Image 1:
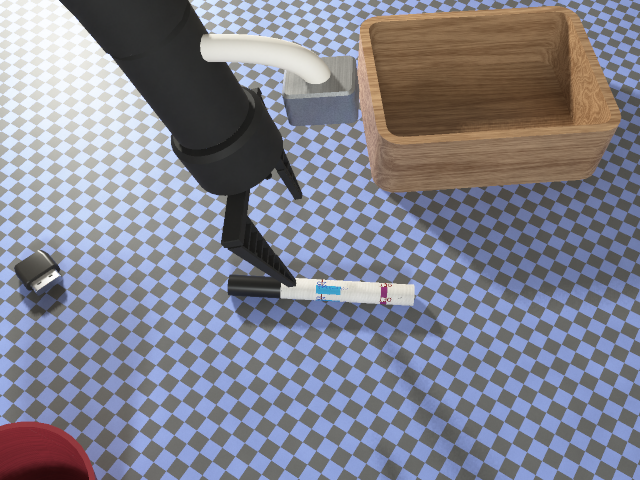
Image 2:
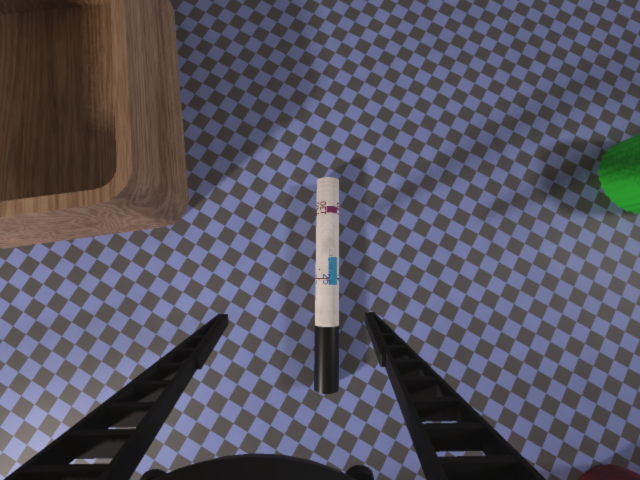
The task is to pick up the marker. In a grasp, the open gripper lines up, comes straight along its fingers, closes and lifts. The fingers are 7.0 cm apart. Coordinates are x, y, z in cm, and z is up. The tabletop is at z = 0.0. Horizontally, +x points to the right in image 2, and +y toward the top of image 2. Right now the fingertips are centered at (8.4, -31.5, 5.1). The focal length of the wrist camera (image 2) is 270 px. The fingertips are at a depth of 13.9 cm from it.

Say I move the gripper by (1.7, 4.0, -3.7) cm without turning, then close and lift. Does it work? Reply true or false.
false

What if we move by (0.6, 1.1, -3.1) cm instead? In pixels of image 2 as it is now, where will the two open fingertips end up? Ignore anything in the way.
(254, 292) and (365, 291)

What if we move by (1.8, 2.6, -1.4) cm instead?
(269, 269) and (389, 268)

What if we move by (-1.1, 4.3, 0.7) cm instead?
(206, 234) and (344, 233)

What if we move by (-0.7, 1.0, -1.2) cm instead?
(222, 296) and (347, 295)

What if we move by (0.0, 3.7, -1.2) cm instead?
(238, 249) and (359, 248)

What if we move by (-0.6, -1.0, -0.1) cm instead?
(217, 337) and (353, 336)

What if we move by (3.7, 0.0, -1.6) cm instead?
(302, 314) and (423, 313)

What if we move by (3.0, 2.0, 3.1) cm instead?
(279, 280) and (448, 279)
